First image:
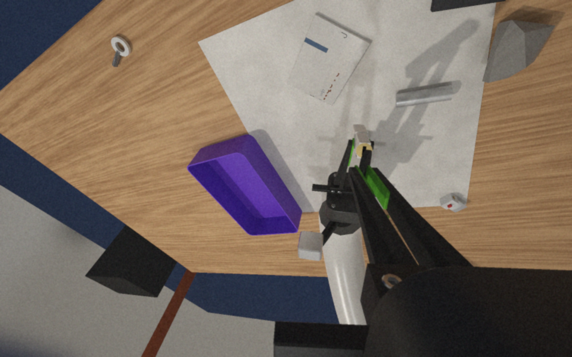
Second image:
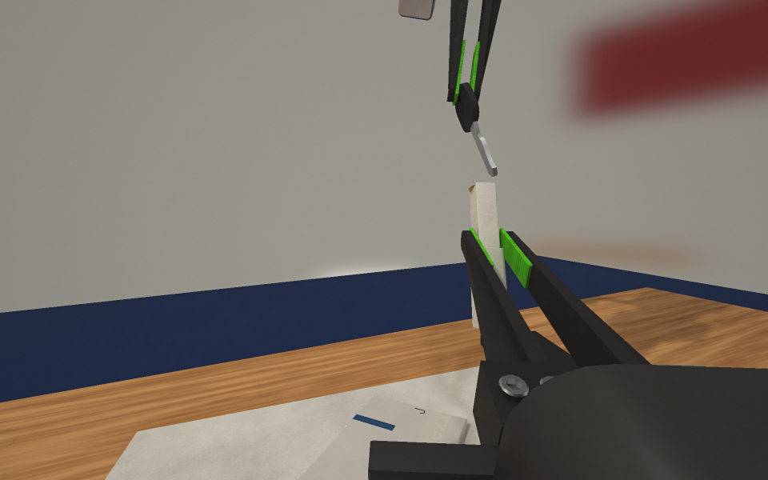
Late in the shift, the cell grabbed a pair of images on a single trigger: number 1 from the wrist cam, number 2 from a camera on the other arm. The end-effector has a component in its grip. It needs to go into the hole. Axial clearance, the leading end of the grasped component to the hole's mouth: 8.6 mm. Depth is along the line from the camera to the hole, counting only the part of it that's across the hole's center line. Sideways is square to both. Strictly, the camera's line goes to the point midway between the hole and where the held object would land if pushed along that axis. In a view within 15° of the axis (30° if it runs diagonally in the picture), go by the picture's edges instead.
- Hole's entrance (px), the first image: (364, 150)
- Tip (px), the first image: (375, 151)
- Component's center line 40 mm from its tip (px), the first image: (365, 167)
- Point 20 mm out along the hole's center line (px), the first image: (366, 158)
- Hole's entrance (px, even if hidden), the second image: (482, 188)
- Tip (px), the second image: (495, 175)
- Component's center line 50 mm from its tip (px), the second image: (462, 98)
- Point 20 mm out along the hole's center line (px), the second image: (479, 153)
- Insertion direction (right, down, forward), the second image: [-0.03, 0.96, -0.28]
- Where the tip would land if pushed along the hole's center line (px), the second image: (496, 190)
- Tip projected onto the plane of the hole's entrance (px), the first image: (374, 148)
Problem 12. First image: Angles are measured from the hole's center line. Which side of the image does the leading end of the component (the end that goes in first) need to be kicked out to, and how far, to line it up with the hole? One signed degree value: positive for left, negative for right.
15°
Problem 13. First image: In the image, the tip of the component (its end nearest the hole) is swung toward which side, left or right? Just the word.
right
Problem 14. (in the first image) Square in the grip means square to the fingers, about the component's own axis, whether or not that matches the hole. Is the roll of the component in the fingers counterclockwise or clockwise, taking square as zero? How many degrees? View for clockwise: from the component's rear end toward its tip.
0 degrees
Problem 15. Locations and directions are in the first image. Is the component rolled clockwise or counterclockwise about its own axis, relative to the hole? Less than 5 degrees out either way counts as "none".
none
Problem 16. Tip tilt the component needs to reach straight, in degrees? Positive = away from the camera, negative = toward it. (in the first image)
-9°
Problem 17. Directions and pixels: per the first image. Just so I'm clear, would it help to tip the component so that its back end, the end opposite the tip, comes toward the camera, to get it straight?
No
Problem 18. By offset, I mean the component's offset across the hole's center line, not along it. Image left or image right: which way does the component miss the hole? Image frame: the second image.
Image right
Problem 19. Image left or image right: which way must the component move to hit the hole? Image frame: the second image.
Image left
